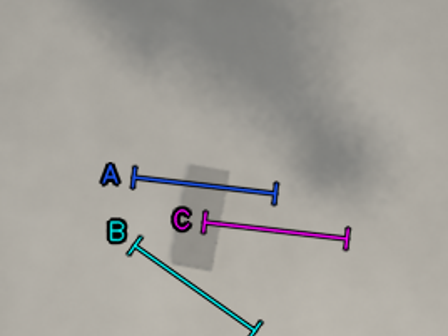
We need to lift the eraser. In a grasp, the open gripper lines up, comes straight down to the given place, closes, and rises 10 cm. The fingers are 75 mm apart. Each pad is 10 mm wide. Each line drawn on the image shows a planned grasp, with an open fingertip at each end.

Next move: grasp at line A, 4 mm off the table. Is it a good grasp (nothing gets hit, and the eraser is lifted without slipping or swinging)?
Yes.
